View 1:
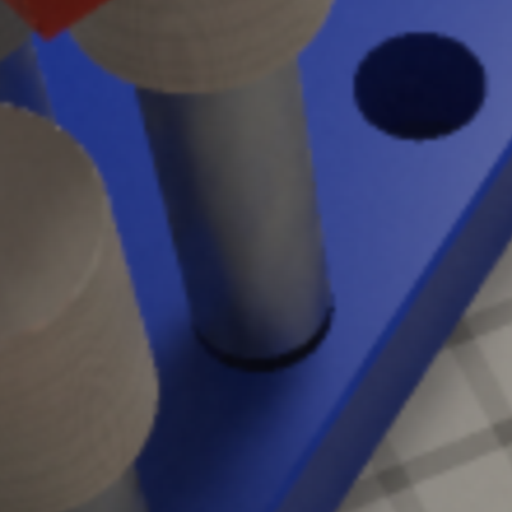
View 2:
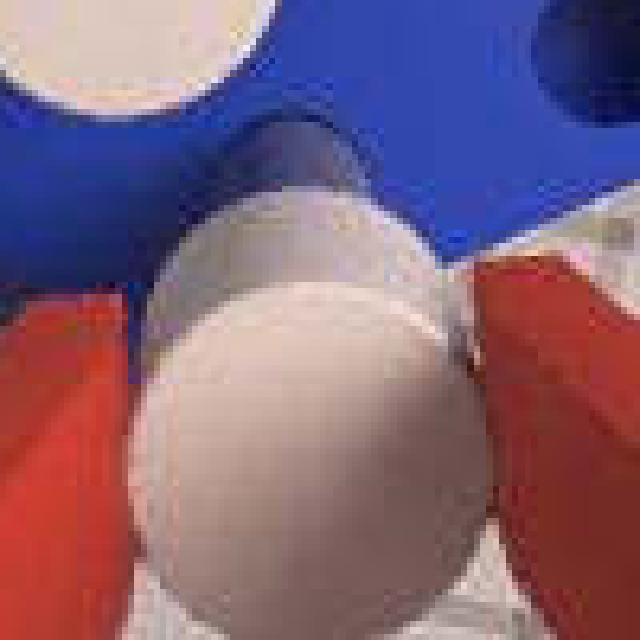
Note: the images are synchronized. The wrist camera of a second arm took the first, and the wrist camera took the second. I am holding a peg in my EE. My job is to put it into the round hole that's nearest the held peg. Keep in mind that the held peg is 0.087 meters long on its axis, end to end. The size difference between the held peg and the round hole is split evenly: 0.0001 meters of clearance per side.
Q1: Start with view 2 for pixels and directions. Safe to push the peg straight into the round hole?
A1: Yes. It's lined up and straight, so slide it straight in.
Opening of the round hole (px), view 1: [262, 310]
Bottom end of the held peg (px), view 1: [259, 296]
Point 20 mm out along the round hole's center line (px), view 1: [245, 216]
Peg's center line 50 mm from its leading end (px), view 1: [206, 24]
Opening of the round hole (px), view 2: [289, 190]
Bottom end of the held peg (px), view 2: [289, 196]
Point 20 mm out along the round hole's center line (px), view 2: [293, 235]
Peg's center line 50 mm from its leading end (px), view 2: [300, 326]
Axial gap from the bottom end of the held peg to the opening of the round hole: 3.1 mm
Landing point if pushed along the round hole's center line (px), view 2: [289, 189]
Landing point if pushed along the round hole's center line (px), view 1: [262, 310]
